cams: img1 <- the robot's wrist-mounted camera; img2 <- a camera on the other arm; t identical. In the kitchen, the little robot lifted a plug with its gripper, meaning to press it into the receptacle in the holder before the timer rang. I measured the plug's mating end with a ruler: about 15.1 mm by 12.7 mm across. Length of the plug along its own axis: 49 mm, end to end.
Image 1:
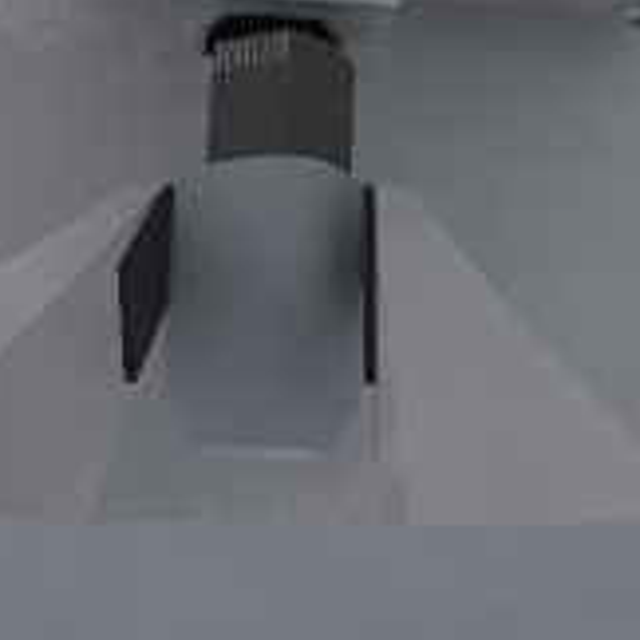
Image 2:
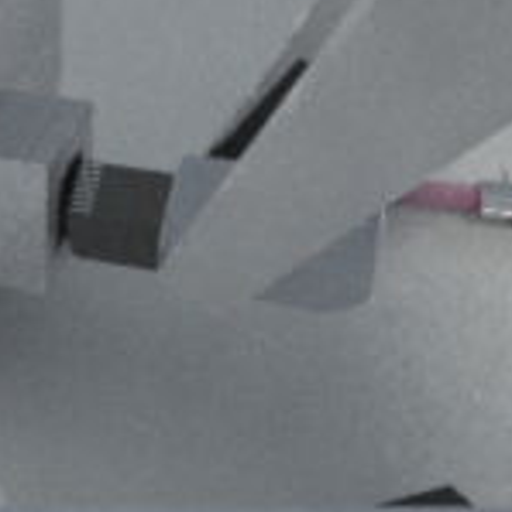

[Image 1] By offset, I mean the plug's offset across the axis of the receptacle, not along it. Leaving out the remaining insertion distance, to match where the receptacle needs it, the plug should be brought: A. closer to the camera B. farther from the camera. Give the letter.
A
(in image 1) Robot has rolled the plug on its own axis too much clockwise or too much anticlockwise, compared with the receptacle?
anticlockwise
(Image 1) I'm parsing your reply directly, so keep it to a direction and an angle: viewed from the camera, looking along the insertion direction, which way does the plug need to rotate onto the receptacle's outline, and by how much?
clockwise 34°
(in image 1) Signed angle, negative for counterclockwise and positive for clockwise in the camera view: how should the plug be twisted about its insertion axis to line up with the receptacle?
34°
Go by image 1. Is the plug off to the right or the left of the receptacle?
It's off to the right.
